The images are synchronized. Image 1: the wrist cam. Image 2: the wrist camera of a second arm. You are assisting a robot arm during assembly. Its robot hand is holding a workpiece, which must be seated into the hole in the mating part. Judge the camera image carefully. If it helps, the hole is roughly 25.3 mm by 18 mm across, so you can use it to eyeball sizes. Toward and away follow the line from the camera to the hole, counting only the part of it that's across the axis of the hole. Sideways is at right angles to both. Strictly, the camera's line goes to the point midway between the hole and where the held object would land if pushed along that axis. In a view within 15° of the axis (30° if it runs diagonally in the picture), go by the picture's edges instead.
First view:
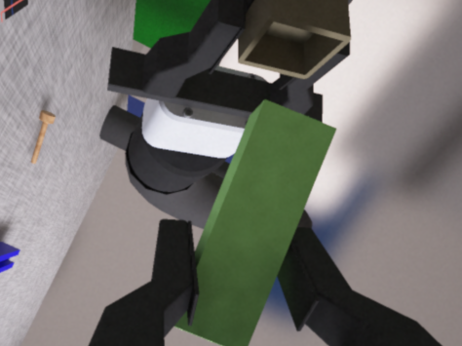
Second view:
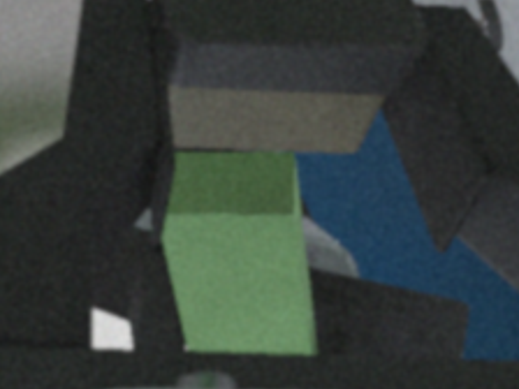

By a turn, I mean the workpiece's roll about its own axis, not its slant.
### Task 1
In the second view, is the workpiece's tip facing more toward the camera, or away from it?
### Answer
toward

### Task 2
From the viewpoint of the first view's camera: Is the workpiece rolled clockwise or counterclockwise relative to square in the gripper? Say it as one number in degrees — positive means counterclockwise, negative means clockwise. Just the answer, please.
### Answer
2
